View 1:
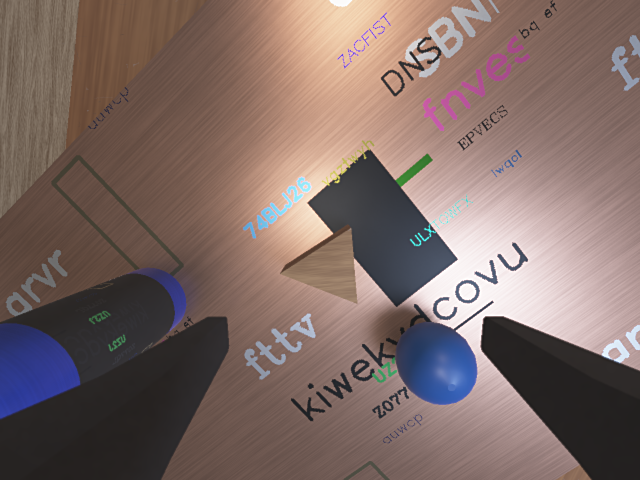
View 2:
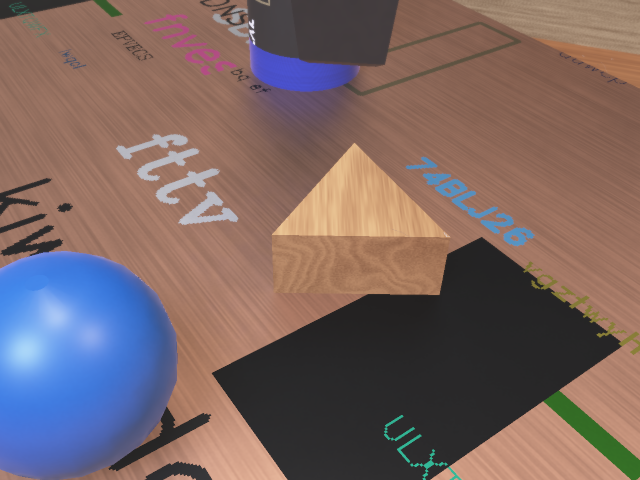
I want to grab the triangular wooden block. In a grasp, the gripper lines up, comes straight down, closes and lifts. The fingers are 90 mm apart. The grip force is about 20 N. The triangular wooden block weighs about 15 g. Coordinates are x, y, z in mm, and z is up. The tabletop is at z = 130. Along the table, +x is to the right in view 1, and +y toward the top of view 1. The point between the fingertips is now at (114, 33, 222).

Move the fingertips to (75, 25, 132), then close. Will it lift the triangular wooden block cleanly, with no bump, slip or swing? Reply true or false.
false
